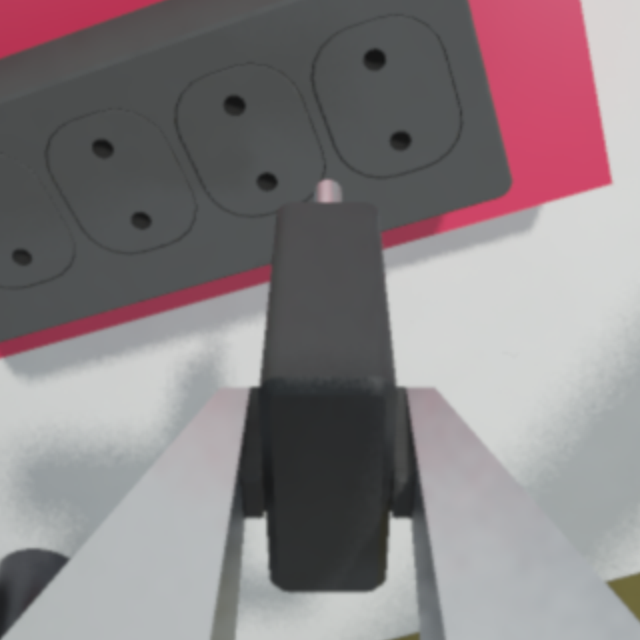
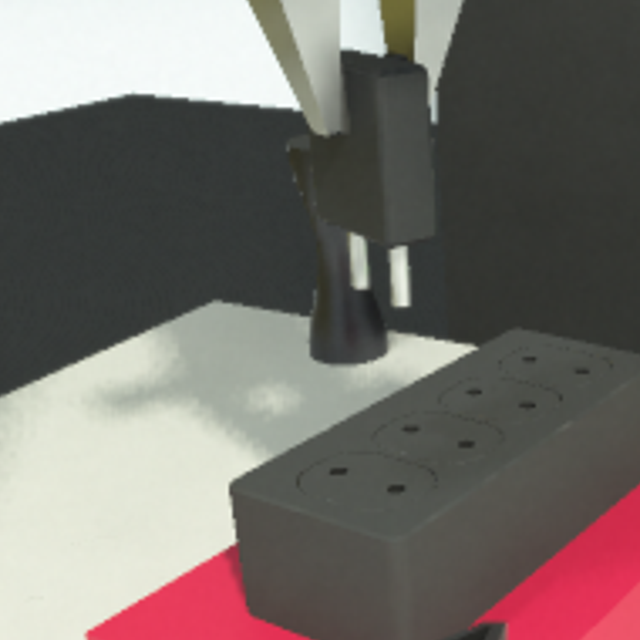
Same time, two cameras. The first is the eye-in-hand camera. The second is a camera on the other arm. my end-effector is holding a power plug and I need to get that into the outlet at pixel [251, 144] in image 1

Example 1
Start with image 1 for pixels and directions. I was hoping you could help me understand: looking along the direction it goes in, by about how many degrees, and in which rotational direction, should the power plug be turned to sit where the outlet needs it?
18.8° counterclockwise
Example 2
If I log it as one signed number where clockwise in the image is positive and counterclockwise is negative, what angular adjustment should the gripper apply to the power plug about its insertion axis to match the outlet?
-18.8°
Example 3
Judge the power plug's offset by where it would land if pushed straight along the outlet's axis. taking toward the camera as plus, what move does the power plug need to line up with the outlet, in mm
-5 mm
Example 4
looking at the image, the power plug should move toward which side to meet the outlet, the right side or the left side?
the left side
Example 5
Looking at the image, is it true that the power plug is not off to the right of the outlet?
No
